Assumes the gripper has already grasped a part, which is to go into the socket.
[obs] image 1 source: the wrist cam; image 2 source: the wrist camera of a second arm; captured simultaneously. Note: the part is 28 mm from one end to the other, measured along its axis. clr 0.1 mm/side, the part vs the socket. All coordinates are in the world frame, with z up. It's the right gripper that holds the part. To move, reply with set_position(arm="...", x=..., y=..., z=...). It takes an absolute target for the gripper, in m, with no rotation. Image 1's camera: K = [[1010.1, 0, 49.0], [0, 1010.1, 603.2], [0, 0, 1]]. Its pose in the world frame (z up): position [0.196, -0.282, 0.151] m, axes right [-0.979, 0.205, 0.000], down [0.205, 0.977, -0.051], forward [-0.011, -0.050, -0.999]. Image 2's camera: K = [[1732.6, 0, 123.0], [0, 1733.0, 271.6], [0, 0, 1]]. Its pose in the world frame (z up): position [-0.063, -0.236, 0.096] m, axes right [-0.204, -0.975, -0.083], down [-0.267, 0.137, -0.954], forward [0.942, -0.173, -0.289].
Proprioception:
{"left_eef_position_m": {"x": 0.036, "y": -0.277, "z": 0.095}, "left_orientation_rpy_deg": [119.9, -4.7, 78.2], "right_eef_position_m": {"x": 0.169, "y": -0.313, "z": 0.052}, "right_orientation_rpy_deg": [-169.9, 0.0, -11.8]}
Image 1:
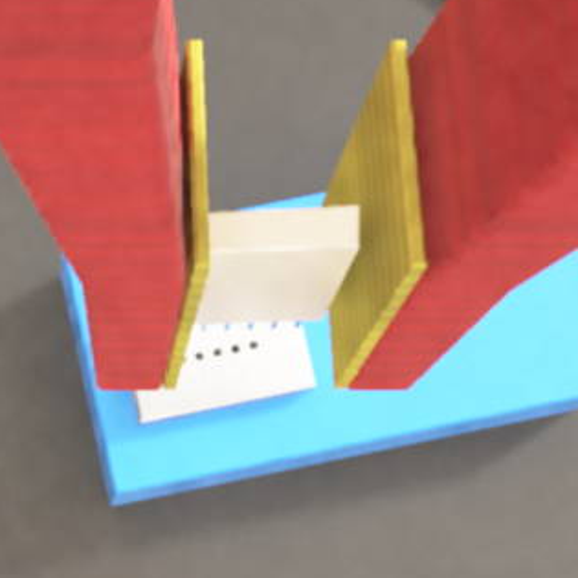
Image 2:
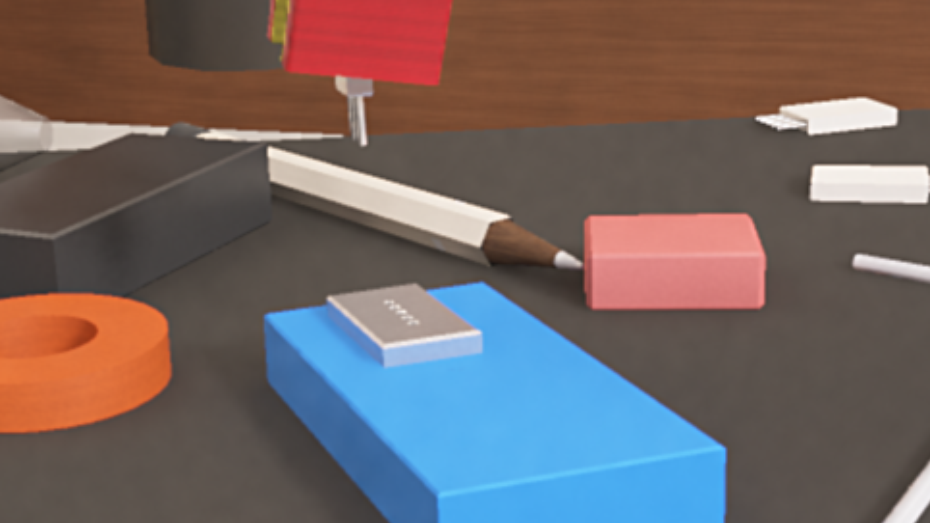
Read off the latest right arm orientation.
[-169.9, 0.0, -11.8]
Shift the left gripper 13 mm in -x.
set_position(arm="left", x=0.023, y=-0.277, z=0.095)
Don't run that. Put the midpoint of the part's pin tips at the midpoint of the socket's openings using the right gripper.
set_position(arm="right", x=0.167, y=-0.318, z=0.026)
